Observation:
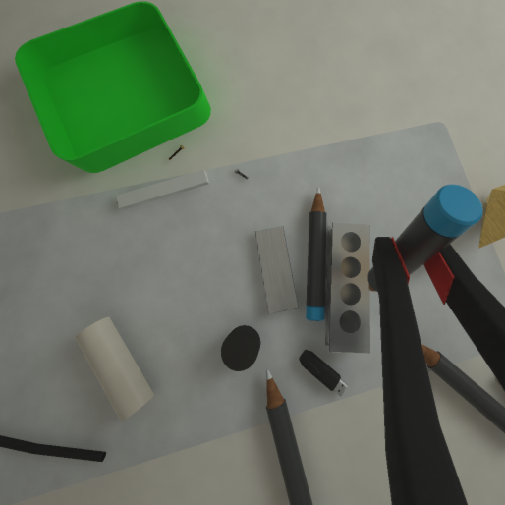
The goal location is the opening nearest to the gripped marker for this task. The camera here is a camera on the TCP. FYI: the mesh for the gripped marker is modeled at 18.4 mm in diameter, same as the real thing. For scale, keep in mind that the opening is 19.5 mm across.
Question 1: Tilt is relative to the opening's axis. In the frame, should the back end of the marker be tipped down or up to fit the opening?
down
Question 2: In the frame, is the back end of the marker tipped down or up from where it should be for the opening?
up
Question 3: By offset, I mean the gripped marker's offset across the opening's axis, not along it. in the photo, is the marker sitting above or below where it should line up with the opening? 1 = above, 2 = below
1
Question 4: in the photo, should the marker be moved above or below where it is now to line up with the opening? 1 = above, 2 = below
2
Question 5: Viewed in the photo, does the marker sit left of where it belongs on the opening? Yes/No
No
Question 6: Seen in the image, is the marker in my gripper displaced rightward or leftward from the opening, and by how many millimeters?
Rightward, 3.5 mm
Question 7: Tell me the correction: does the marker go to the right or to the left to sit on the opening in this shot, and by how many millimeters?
To the left, 3.5 millimeters
